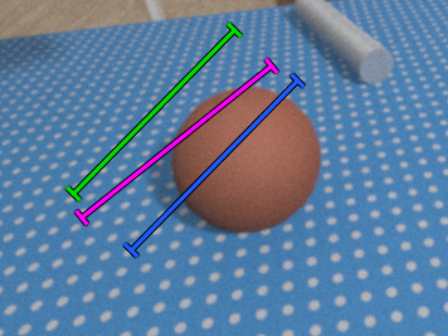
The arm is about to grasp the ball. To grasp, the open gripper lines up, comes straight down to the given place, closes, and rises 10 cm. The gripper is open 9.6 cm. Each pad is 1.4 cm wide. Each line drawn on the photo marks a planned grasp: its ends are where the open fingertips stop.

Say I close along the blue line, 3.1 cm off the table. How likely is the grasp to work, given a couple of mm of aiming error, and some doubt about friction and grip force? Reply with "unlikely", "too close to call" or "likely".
likely
